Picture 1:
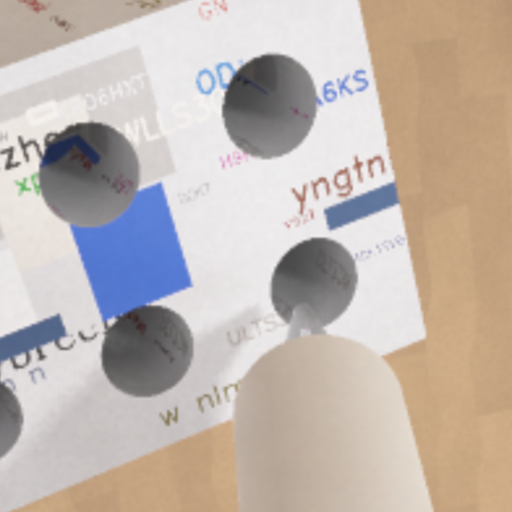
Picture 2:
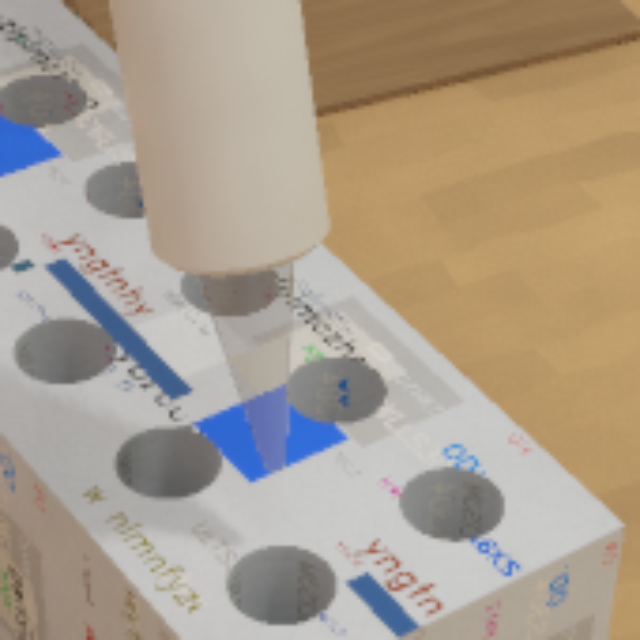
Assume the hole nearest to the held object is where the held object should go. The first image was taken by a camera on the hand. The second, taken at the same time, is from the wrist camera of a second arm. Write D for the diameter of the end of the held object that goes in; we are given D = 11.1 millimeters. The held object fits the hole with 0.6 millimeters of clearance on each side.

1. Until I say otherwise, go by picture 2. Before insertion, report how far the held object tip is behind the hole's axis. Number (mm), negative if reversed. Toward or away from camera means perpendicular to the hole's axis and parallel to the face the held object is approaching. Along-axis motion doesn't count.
6
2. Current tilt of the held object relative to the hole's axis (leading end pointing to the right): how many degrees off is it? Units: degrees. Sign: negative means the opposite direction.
8
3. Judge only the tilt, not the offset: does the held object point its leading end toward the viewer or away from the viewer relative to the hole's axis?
Toward
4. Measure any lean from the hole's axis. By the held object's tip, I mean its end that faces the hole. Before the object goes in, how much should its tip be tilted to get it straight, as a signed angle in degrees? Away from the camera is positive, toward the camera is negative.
+17°
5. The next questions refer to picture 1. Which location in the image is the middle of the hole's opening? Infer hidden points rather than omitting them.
(314, 284)
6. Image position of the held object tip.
(302, 311)
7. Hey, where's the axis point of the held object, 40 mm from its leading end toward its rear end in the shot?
(328, 473)
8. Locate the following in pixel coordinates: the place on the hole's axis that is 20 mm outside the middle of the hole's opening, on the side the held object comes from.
(378, 339)
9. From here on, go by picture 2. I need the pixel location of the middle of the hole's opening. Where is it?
(281, 584)
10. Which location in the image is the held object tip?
(275, 467)
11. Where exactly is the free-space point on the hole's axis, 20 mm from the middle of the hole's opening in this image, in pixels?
(284, 452)
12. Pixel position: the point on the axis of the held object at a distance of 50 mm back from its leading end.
(208, 20)
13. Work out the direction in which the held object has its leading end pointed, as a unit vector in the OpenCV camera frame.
[0.08, 0.88, 0.47]
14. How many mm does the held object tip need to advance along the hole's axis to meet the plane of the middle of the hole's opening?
12 mm
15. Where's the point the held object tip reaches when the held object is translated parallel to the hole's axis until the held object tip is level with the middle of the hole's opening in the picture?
(274, 542)
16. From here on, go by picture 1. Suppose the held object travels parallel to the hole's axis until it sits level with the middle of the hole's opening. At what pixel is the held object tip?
(267, 280)
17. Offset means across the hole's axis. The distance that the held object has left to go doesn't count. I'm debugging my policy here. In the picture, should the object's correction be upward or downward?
Downward
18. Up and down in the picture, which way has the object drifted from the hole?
Up
